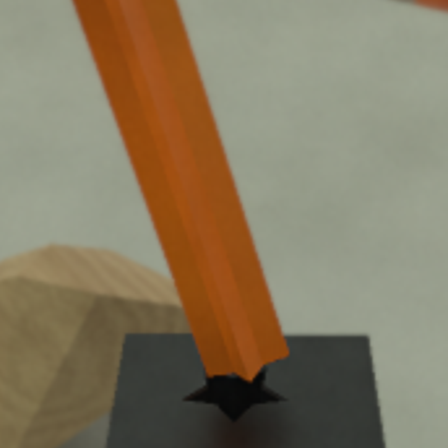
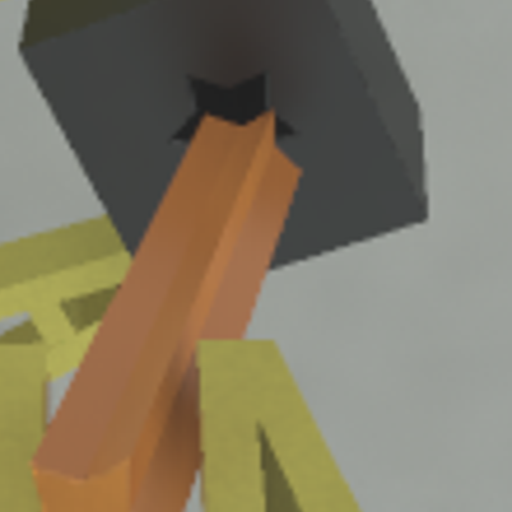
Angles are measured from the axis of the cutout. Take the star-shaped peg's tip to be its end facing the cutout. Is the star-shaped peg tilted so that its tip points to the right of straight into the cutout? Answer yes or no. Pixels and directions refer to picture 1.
yes

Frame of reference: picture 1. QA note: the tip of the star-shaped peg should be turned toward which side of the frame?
Left

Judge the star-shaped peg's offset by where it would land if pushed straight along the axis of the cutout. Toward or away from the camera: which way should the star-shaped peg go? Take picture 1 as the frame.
Toward the camera

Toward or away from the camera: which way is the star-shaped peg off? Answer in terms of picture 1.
Away from the camera

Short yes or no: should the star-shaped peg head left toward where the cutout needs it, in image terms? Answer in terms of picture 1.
Yes
